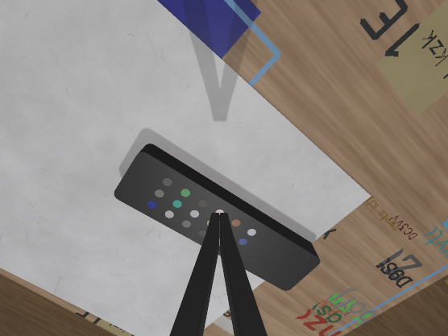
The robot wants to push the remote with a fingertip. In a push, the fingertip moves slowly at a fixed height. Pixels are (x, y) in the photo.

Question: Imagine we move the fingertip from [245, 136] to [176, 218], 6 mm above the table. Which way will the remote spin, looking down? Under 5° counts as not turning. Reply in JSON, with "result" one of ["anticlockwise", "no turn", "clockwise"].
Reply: {"result": "anticlockwise"}
